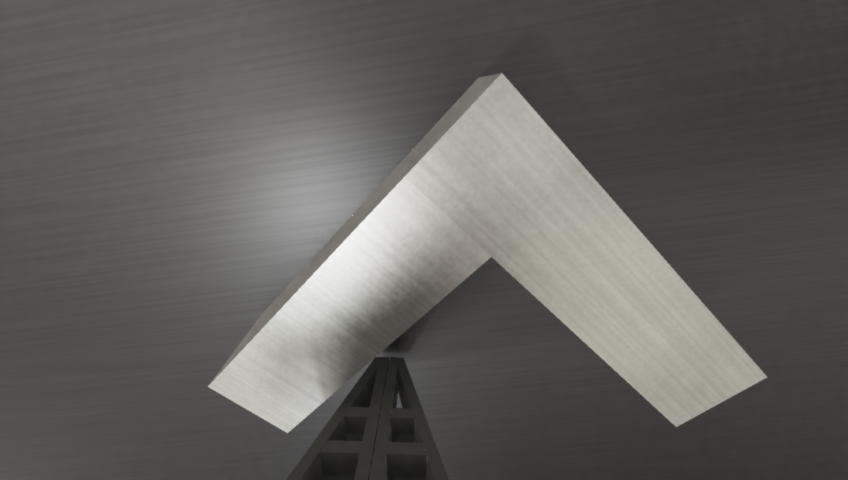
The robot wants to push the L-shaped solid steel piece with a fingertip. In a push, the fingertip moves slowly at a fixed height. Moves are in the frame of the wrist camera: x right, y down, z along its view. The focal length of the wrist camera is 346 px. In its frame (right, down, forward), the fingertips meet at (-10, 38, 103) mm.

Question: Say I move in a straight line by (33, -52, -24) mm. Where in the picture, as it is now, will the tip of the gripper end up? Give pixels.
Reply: (524, 178)

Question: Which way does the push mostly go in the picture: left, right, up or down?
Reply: up

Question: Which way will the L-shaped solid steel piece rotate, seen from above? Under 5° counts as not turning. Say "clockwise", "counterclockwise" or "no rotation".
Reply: no rotation
